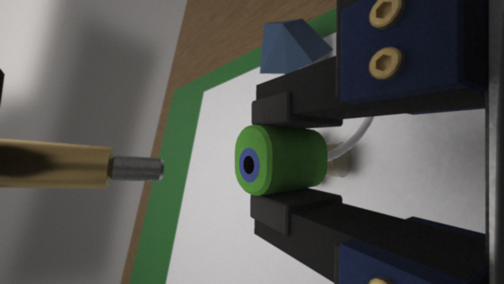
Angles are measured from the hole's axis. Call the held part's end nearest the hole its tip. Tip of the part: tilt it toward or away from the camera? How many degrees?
Away, 10°
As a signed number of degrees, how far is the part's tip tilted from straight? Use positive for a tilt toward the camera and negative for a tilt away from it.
+10°
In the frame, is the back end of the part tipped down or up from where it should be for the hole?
up
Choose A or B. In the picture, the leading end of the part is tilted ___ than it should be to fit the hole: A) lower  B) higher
A
